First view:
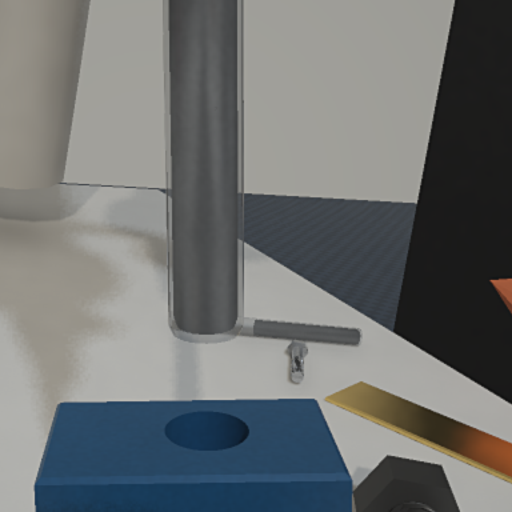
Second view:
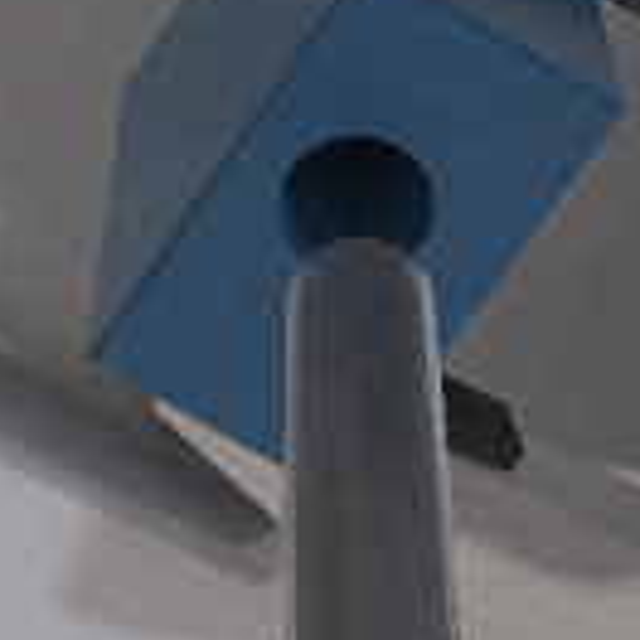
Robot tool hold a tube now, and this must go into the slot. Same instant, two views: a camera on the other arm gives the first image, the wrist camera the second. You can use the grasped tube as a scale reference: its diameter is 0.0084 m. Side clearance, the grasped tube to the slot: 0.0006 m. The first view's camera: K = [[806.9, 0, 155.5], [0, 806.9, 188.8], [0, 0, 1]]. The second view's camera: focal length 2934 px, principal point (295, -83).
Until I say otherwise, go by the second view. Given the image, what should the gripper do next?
It's lined up and straight, so slide it straight in.
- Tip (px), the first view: (205, 331)
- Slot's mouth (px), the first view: (206, 430)
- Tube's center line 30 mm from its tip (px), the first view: (203, 60)
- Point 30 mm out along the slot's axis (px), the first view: (204, 171)
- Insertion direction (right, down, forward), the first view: [0.02, 0.98, 0.17]
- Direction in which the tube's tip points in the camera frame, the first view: [0.02, 0.98, 0.17]
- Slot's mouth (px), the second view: (355, 207)
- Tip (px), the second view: (359, 297)
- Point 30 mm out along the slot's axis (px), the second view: (366, 459)
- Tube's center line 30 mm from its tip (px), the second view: (371, 587)
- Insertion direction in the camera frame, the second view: [0.00, -0.34, 0.94]
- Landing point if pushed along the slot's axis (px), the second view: (355, 207)
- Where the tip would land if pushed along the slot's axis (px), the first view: (206, 430)

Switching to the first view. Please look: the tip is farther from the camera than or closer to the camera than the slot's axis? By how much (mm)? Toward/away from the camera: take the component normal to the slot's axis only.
0 mm
